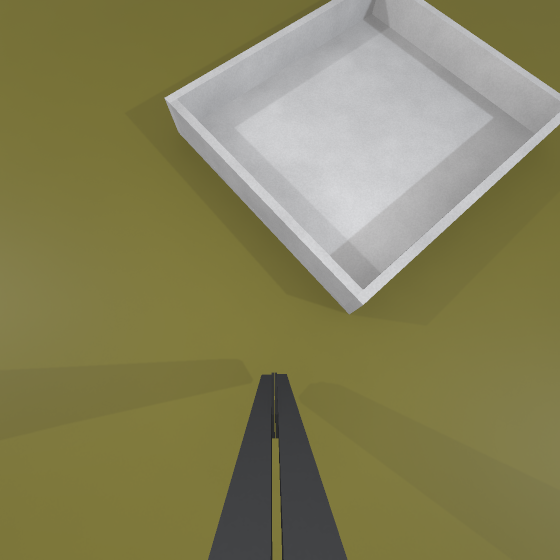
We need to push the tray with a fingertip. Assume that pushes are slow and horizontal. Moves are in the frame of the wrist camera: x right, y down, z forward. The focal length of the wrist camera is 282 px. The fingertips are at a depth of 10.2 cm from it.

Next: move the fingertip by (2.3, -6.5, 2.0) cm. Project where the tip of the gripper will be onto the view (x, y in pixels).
(328, 214)

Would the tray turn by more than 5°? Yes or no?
No
